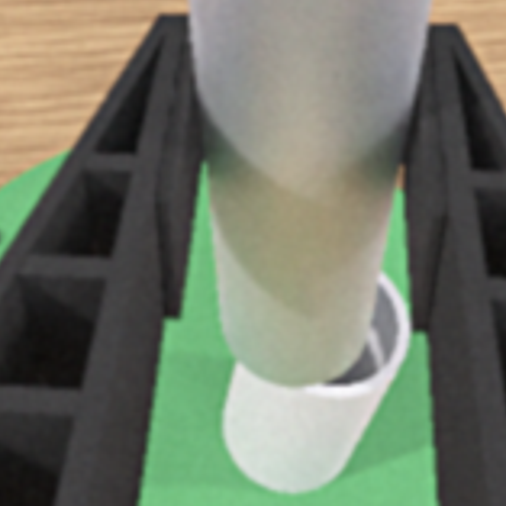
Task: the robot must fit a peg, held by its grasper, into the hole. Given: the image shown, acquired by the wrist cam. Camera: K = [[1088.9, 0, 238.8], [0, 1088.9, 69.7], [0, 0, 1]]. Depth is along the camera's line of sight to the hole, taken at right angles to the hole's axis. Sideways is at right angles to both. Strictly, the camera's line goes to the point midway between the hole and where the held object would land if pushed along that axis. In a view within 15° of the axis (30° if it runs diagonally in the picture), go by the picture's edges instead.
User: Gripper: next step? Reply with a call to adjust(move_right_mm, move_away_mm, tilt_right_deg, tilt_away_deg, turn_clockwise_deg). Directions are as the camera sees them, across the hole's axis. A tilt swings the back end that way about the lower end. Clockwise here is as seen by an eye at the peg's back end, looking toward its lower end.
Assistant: adjust(5.1, 7.6, 6, 6, 0)
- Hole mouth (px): x=330, y=319
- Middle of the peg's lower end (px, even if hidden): x=295, y=318
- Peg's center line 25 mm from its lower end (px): x=298, y=243
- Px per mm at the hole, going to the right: 6.4
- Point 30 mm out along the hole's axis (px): x=368, y=224
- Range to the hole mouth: 17.8 cm
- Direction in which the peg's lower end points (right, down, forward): [0.03, 0.57, 0.82]
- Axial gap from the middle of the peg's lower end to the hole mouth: 11 mm
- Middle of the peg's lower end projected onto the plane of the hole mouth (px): x=285, y=349
